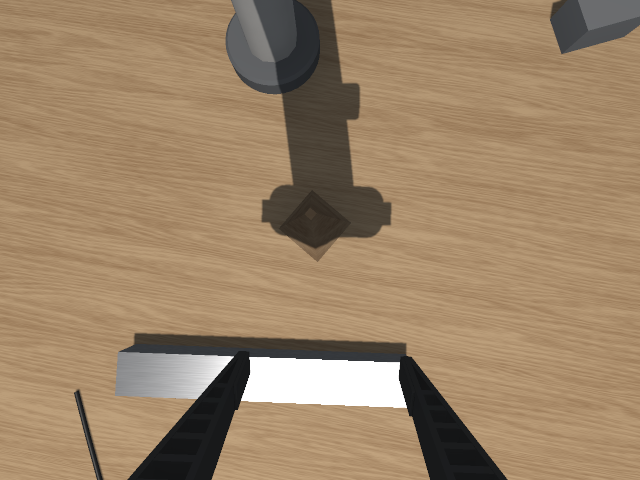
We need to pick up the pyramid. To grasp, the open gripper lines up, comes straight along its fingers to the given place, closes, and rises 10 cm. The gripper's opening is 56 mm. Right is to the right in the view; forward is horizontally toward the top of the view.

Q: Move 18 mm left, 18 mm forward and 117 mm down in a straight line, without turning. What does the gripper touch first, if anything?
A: Nothing
